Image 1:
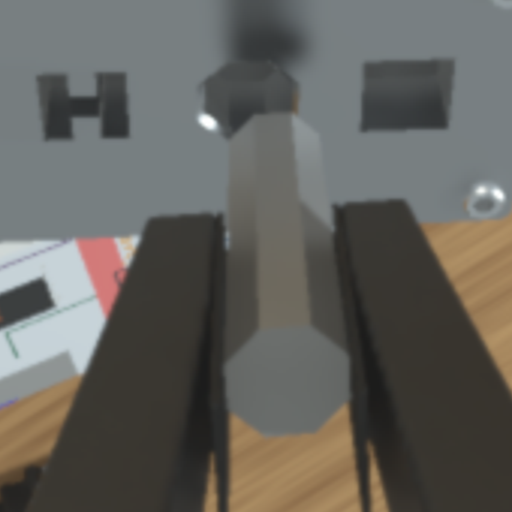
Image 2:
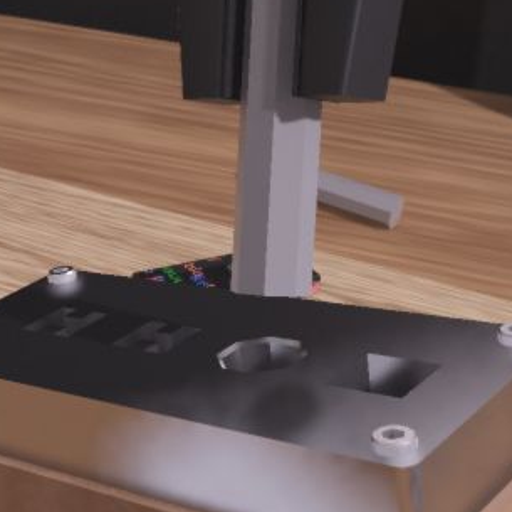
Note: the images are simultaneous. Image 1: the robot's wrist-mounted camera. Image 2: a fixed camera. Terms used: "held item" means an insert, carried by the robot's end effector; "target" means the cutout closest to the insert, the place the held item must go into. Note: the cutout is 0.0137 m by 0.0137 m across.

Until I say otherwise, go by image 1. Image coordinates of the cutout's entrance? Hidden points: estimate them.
[248, 101]

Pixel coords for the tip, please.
[275, 155]

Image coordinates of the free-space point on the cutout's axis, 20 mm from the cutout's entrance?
[252, 193]

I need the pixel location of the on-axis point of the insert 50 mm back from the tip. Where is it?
[285, 335]

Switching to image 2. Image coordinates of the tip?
[270, 293]

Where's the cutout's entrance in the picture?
[261, 354]

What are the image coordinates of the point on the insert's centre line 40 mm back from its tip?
[283, 63]

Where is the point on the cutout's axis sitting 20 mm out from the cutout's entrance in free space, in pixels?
[248, 250]

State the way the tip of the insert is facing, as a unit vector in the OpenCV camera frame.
[-0.04, 1.00, 0.09]

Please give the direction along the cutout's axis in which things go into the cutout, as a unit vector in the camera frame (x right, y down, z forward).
[0.18, 0.93, 0.32]

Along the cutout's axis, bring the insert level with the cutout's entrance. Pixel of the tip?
[277, 357]

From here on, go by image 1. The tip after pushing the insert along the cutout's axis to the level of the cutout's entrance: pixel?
[271, 100]

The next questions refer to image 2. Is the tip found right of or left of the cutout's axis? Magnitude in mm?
right, 3 mm

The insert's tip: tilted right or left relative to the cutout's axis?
left

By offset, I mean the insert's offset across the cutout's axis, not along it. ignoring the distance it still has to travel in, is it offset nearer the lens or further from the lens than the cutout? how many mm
nearer the lens, 2 mm

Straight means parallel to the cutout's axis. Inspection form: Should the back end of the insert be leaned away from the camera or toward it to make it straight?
The back end should be leaned 16° toward the camera.

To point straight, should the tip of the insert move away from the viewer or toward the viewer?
away

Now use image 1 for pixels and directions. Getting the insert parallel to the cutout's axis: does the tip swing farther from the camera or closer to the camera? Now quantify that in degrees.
closer, 19°

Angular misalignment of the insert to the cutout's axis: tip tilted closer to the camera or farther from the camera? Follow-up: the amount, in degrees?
farther, 19°

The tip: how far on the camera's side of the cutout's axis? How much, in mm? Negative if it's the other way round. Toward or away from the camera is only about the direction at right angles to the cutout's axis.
0

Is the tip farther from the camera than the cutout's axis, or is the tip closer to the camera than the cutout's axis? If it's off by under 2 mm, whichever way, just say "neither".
neither
